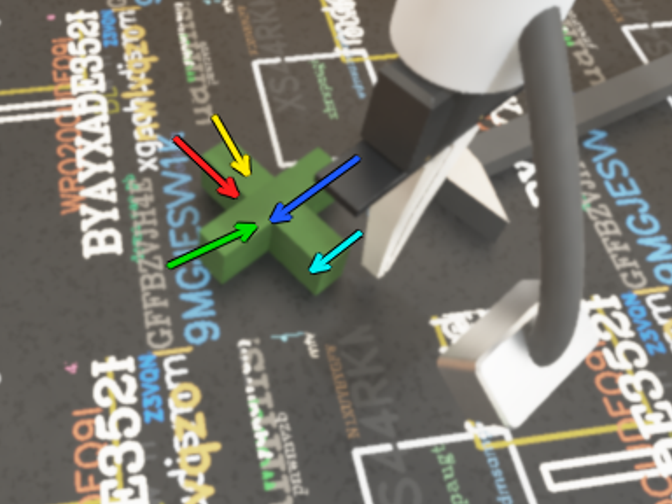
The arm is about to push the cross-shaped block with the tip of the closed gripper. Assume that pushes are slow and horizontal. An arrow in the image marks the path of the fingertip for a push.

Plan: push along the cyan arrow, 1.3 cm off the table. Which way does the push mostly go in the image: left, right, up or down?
left

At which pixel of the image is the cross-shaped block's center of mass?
[271, 214]

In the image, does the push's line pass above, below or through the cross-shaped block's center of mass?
Below it

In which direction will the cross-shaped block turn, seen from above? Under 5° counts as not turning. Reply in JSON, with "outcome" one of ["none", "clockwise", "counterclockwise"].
{"outcome": "clockwise"}
